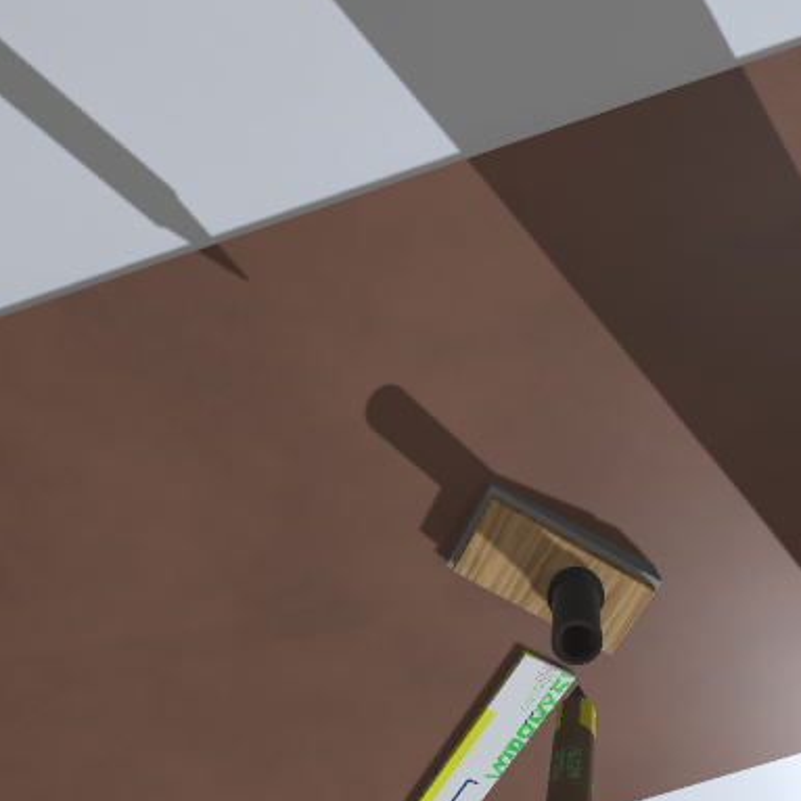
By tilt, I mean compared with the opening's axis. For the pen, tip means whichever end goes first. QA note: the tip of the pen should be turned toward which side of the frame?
Left
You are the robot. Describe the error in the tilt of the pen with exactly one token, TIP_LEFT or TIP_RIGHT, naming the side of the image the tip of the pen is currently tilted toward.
TIP_RIGHT
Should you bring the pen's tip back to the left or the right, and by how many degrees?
The left, 3°
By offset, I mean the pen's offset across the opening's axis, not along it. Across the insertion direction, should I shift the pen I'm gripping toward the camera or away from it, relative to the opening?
I should shift it away from the camera.
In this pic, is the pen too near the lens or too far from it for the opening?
Too near
